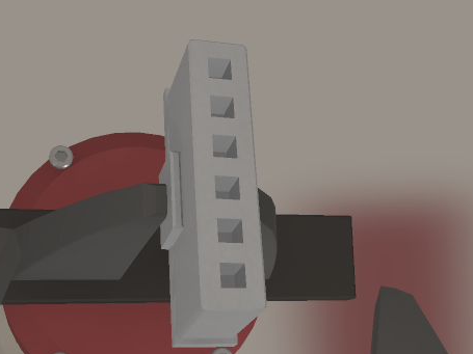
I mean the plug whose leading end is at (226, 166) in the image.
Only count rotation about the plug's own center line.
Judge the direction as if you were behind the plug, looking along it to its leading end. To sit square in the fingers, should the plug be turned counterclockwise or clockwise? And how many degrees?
1° clockwise
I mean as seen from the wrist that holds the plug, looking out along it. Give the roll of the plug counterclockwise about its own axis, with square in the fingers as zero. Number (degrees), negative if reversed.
1
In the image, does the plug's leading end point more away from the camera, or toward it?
Toward
